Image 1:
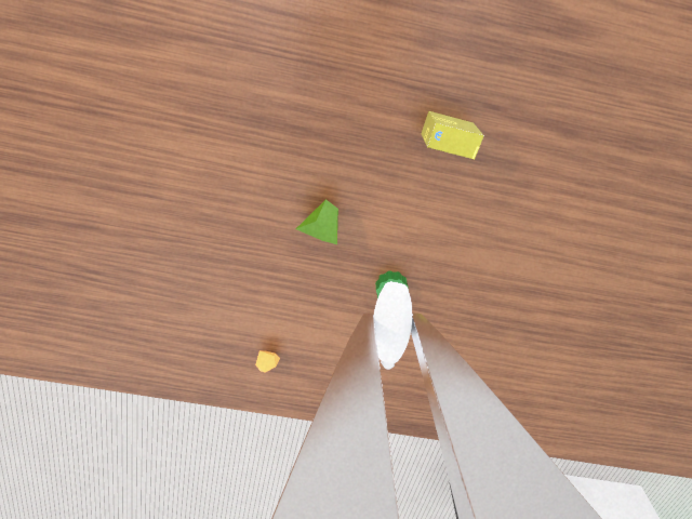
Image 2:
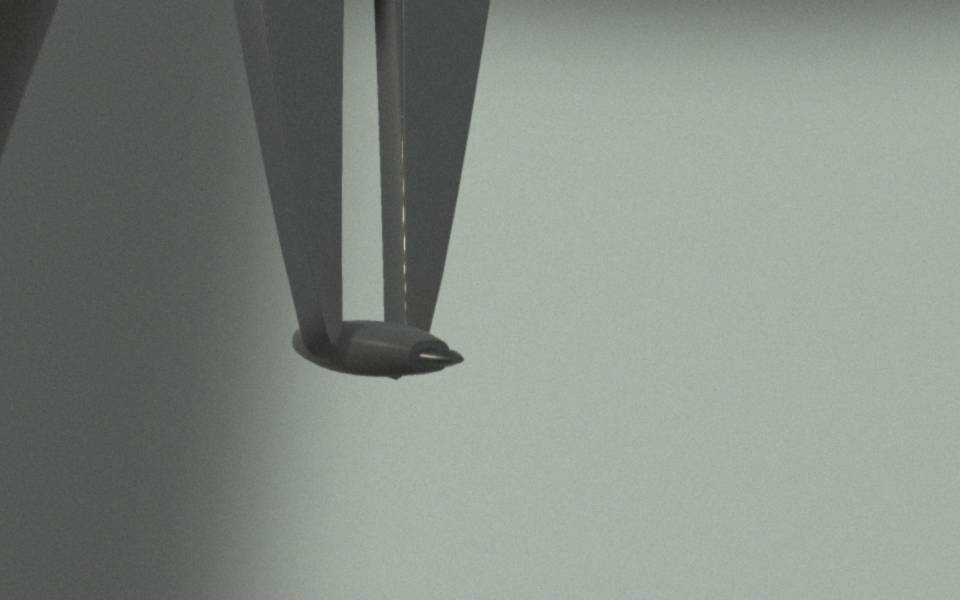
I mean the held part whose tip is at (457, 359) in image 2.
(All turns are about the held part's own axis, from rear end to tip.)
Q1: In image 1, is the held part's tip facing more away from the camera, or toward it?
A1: Away
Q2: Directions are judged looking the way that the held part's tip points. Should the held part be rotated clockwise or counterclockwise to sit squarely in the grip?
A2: Counterclockwise
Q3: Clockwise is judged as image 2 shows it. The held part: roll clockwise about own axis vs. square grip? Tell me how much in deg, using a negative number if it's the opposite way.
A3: -17
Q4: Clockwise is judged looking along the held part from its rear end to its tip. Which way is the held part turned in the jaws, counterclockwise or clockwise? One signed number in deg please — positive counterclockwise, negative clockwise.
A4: -17
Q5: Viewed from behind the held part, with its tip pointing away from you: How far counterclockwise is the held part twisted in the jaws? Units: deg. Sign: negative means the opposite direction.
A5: -17
